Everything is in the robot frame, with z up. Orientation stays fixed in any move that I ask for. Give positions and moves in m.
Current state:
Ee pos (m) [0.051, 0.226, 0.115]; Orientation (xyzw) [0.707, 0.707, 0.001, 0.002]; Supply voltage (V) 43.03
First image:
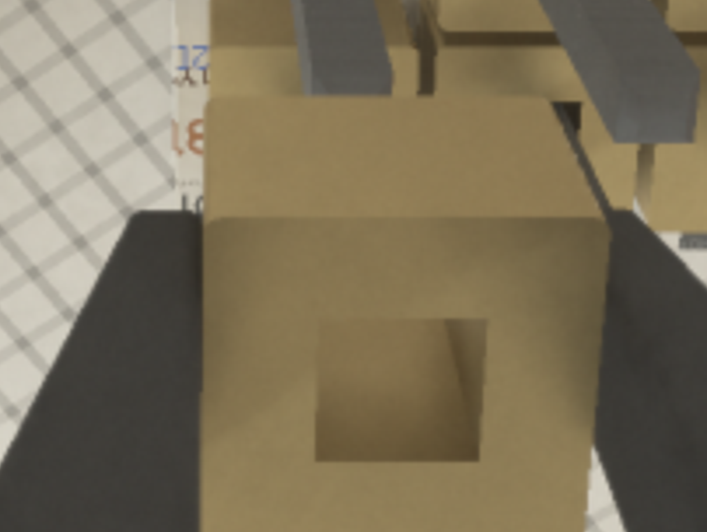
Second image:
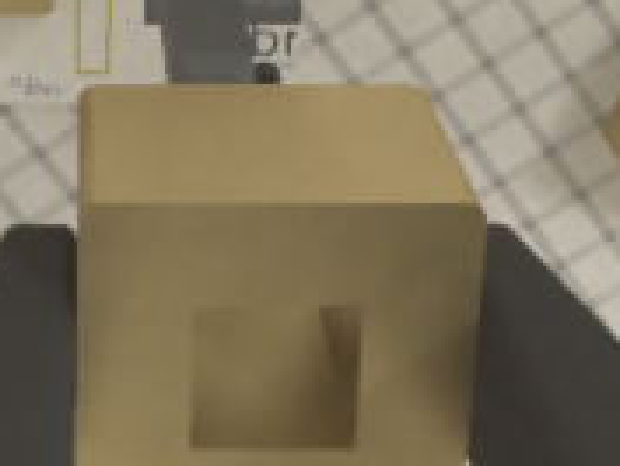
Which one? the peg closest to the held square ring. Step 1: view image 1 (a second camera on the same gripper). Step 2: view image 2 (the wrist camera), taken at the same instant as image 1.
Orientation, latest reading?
[0.707, 0.707, 0.001, 0.002]
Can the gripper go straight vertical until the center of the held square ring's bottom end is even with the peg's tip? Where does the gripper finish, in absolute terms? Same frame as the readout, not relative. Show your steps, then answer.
Now at [0.051, 0.226, 0.115]
Move by [0.000, 0.000, -0.024]
x: 0.051 + 0.000 = 0.051
y: 0.226 + 0.000 = 0.226
z: 0.115 - 0.024 = 0.091
So: [0.051, 0.226, 0.091]
